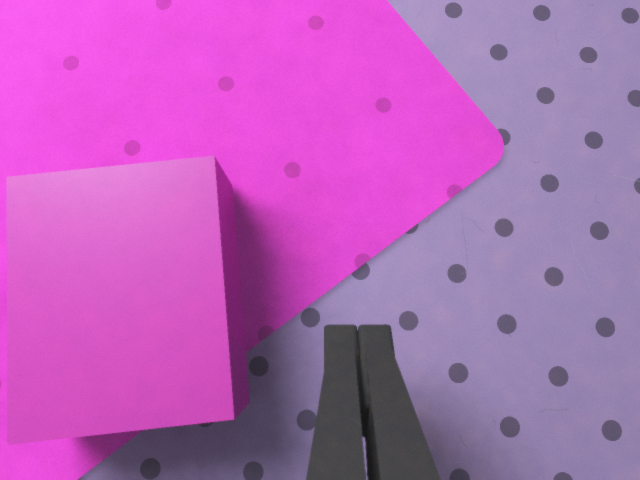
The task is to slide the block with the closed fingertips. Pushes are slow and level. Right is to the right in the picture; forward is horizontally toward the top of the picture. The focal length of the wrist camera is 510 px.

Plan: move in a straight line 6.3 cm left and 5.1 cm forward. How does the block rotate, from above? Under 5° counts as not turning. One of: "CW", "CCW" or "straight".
CCW
